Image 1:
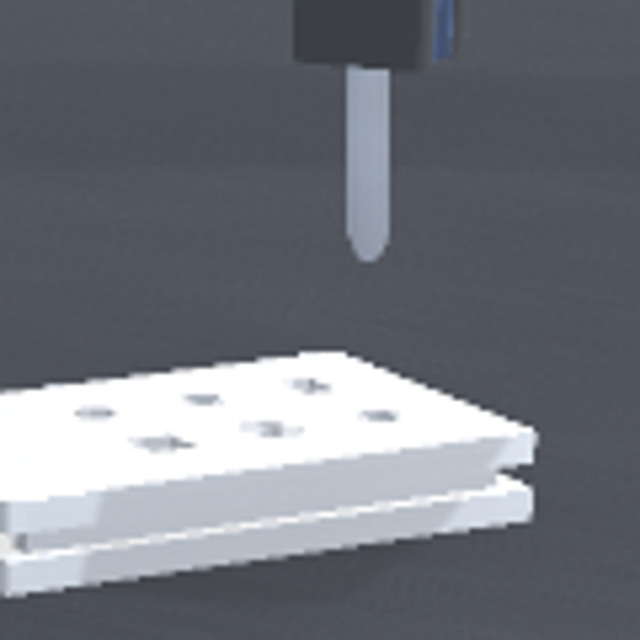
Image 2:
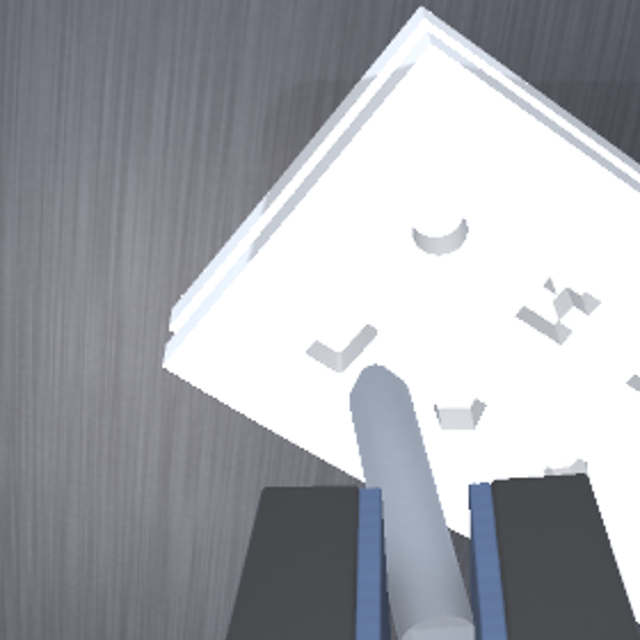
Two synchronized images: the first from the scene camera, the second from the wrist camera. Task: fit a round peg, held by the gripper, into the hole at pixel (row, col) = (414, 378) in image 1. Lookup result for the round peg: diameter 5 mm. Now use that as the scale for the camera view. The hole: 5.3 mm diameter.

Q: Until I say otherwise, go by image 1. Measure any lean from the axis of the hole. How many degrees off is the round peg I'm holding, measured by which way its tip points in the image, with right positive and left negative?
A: 2°
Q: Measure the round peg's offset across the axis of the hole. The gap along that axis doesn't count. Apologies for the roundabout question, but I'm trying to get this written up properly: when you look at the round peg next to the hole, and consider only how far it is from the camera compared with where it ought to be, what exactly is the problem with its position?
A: It's too far from the camera
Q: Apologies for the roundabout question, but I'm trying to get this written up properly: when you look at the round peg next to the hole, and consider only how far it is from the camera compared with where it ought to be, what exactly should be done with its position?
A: Move it closer to the camera
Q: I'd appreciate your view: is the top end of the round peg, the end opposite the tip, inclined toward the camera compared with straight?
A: Yes
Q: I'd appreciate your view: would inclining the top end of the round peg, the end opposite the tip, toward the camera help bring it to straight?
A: No
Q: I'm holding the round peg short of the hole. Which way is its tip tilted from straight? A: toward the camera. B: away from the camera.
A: B
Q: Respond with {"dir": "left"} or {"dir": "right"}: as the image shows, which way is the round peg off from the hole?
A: {"dir": "left"}
